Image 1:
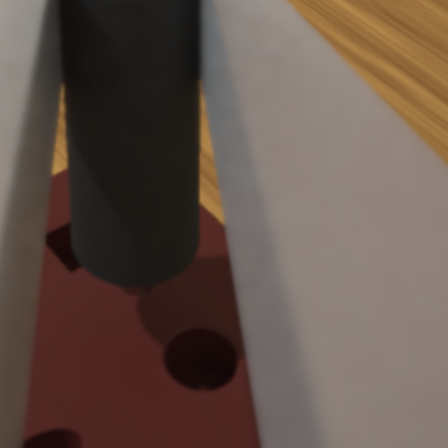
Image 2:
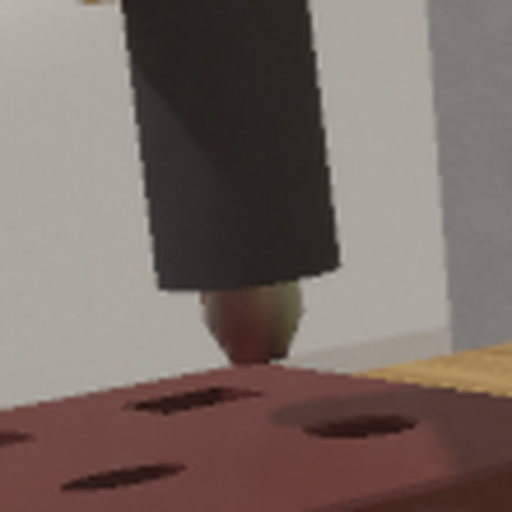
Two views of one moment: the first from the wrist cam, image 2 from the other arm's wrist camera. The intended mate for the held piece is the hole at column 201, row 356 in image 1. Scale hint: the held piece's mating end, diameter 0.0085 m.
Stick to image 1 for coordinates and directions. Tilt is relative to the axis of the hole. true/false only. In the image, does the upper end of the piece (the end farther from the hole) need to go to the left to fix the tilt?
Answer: false

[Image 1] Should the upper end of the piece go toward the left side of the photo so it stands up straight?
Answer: No

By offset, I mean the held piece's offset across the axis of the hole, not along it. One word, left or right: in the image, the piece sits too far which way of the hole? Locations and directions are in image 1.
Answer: left

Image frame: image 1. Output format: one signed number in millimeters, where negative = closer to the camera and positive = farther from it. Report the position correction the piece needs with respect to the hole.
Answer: -6.1

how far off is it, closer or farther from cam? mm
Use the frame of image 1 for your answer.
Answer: farther, 6.1 mm

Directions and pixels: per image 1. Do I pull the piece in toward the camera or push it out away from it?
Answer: Pull it in toward the camera, 6.1 mm.
